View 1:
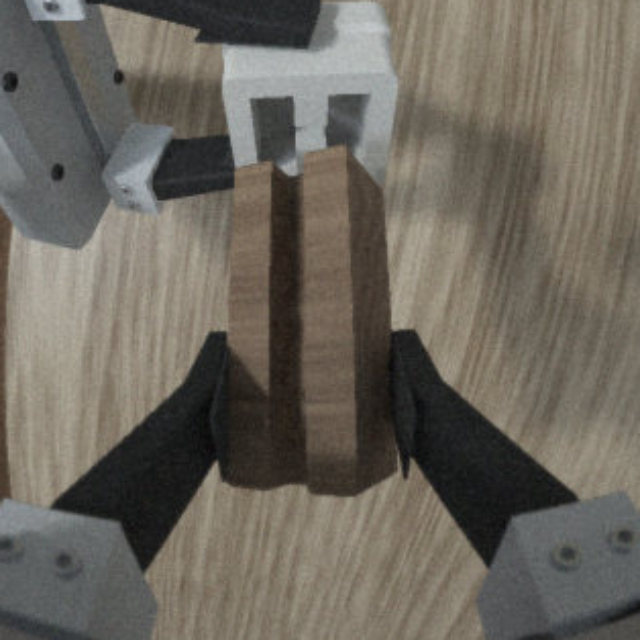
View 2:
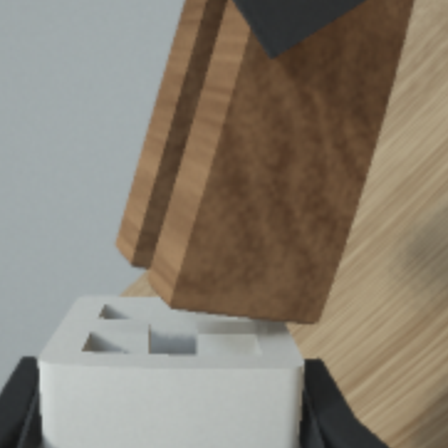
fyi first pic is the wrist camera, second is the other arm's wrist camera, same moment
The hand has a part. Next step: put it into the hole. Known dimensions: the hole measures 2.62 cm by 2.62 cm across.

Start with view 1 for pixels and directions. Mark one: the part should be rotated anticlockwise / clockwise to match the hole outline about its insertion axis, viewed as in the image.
clockwise
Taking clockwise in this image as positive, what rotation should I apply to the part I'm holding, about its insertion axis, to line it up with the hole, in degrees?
+24°
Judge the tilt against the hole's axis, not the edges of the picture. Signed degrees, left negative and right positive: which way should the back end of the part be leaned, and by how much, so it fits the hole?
+3°
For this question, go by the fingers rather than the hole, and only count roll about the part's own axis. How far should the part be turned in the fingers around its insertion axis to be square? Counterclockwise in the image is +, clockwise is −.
-24°
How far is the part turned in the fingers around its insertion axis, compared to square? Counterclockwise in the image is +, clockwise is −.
24°
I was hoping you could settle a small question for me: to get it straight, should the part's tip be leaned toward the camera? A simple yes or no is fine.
No
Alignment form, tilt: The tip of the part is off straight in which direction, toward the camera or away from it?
The tip is off straight by 15° toward the camera.
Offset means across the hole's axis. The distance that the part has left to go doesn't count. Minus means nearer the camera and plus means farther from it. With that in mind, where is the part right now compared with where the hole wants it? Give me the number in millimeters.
+6 mm
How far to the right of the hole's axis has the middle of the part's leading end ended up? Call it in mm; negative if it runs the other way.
0
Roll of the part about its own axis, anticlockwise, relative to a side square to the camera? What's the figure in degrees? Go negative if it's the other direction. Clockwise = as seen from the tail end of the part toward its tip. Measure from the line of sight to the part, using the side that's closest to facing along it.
24
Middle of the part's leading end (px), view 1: (312, 177)
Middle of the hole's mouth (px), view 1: (311, 138)
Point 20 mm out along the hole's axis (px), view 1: (316, 208)
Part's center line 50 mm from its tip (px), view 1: (315, 402)
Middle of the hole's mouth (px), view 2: (173, 327)
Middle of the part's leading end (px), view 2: (210, 288)
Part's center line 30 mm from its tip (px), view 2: (264, 108)
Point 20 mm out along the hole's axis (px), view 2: (175, 206)
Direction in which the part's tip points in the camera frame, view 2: [-0.28, 0.96, 0.07]
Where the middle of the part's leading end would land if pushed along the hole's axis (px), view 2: (209, 327)
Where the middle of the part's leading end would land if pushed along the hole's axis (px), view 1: (311, 156)
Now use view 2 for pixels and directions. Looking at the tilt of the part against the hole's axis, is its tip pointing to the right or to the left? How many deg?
Left, 16°
